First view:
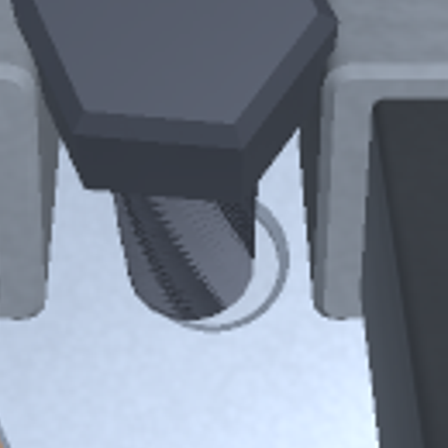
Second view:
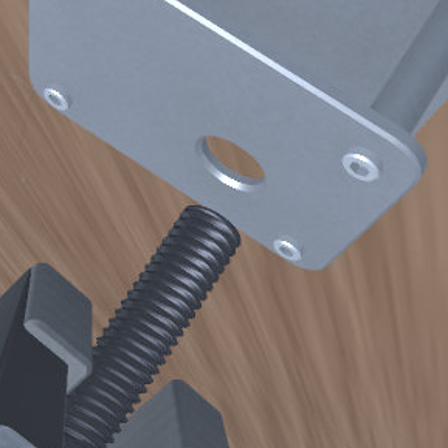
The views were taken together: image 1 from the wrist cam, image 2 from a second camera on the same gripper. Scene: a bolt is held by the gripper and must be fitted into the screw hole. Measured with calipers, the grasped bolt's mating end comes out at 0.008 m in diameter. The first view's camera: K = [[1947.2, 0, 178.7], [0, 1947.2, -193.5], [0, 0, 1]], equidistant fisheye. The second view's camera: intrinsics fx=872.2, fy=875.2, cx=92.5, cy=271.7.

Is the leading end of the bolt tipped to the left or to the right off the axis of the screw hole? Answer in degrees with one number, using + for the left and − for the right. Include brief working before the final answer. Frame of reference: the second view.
Leading end at [213, 225]
30 mm back along its center line: [69, 443]
If it were straight, that would be at [65, 440]
The difference has a component of 5.1 px to the right
At about 9.42 px/mm, that's 5.1 / 9.42 = 0.5 mm
Its rear end leans asin(0.5 / 30) = 1° that way, so its leading end points to the left
Final answer: 1
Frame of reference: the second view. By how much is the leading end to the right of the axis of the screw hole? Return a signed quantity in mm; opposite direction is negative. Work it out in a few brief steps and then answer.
Leading end at [213, 225], screw hole at [230, 164]
Gap along the axis ≈ 8.7 mm
Pushed straight in, it lands at [251, 169]
Its miss has a component of 20.1 px to the right
Scale that way ≈ 8.35 px/mm
Offset = 20.1 / 8.35 = 2.4 mm
Final answer: 2.4
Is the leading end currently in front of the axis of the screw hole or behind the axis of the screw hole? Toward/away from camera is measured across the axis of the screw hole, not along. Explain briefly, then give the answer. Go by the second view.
The second view: leading end at [213, 225], screw hole at [230, 164]
The first view: leading end at [190, 261], screw hole at [212, 258]
Let g be the gap along the axis, d the offset away from the second view's camera, and s the offset to the right in the second view
s ≈ 2.4 mm
In the second view it looks 6.8 mm out along the axis: 0.89 g + 0.45 d - 0.01 s = 6.8
In the first view it looks -0.2 mm out along the axis: 0.3 g + 0.87 d - 0.39 s = -0.2
Solving: g = 8.8 mm, d = -2.2 mm
Final answer: in front
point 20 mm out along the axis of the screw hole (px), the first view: [215, 153]
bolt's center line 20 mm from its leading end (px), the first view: [182, 148]
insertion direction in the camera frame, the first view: [0.01, 0.51, 0.86]
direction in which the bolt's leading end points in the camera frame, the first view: [0.03, 0.51, 0.86]
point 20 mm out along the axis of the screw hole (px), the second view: [140, 294]
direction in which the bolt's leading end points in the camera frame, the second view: [0.55, -0.79, 0.28]
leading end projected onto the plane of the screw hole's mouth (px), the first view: [190, 300]
